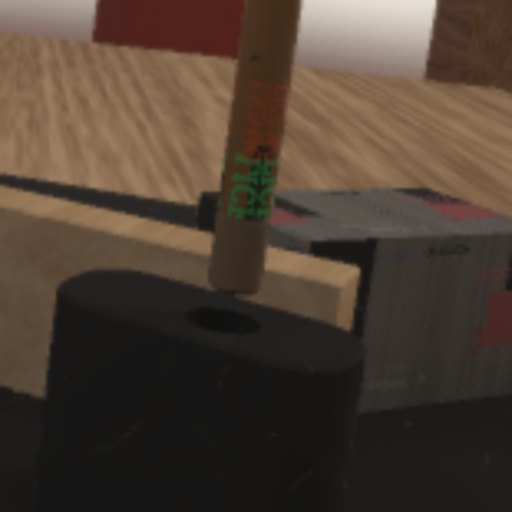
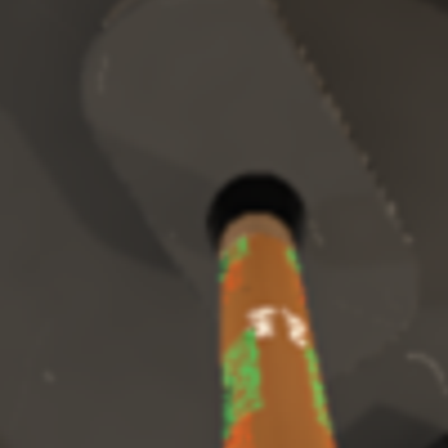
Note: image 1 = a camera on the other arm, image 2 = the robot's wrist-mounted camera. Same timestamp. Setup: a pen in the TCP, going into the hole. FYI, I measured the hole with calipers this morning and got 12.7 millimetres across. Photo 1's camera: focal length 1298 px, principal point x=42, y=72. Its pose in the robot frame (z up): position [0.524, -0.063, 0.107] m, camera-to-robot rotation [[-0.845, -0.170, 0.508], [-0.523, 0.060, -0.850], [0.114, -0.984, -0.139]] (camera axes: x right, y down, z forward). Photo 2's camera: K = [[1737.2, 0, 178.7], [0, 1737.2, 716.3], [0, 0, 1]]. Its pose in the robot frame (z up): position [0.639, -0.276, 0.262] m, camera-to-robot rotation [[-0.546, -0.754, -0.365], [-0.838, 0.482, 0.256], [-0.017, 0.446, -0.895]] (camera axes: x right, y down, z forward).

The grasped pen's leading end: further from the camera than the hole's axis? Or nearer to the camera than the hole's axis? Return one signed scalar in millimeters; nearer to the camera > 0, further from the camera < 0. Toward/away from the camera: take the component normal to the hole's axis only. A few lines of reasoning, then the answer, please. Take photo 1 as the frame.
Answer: Leading end at x=233, y=289, hole at x=222, y=320
Gap along the axis ≈ 6.1 mm
Pushed straight in, it lands at x=228, y=324
Its miss has a component of 3.2 px nearer to the camera
Scale that way ≈ 1.88 px/mm
Offset = 3.2 / 1.88 = 1.7 mm
So: 1.7
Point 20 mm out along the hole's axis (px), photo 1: x=239, y=203
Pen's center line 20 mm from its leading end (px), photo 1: x=250, y=169
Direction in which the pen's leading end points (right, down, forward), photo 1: [-0.11, 0.98, 0.14]
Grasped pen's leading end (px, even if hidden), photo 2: x=256, y=249
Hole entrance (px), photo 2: x=257, y=223
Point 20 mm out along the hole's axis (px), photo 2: x=261, y=257
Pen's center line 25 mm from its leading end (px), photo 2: x=261, y=296
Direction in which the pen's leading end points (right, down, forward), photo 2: [0.02, -0.45, 0.89]
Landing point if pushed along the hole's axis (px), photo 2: x=255, y=239
